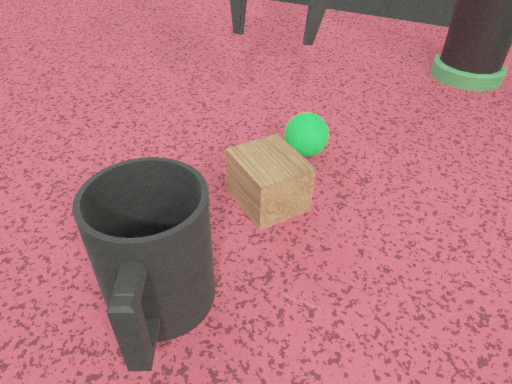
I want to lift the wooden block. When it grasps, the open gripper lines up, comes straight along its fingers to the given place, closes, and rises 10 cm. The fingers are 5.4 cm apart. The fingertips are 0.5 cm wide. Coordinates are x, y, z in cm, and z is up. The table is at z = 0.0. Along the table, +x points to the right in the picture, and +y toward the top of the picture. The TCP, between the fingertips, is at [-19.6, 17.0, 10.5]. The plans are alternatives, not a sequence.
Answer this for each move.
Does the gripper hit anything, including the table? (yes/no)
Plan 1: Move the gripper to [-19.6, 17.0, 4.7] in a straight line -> no
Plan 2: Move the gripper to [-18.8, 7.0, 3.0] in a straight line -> yes
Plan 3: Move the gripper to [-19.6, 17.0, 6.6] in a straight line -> no
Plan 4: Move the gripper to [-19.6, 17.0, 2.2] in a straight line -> yes
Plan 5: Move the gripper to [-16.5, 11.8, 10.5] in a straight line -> no
